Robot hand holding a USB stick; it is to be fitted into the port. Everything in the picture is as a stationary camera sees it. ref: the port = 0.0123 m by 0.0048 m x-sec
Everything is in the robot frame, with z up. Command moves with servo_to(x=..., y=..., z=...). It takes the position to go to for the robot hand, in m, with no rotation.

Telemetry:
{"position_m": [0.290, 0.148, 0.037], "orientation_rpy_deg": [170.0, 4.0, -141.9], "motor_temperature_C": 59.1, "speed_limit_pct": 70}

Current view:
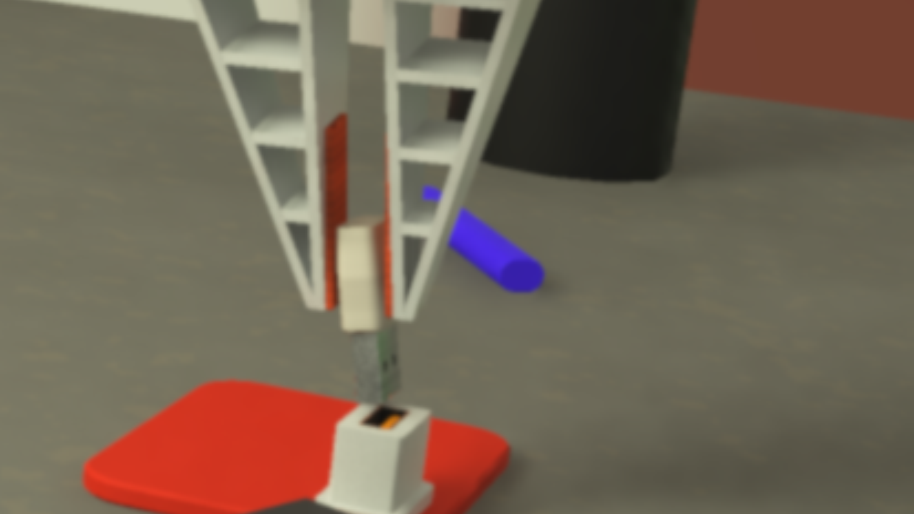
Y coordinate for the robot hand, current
0.148
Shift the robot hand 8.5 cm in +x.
servo_to(x=0.375, y=0.148, z=0.037)
